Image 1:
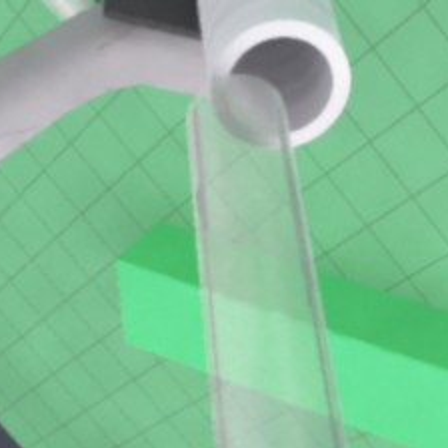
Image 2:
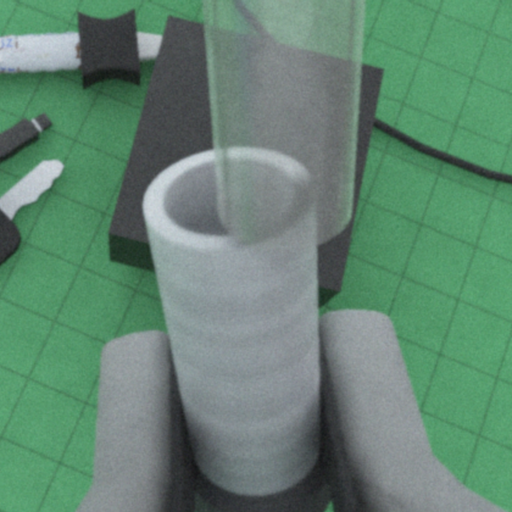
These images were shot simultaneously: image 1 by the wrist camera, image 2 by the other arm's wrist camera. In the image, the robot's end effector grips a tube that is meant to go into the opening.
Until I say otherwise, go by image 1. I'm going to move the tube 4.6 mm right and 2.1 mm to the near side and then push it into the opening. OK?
No. Tilt the tube's rear end 2 degrees to the near side, pivoting on its tip. Then make that move, and slide it straight in.
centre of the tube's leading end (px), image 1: [236, 119]
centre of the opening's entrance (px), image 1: [280, 87]
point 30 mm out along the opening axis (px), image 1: [321, 284]
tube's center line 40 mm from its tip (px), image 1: [277, 421]
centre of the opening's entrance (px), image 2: [227, 194]
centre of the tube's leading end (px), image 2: [284, 209]
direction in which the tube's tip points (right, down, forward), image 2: [0.11, 0.74, 0.66]
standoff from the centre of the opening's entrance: 0.3 mm
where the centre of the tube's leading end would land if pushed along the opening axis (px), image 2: [284, 212]
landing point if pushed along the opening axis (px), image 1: [235, 117]
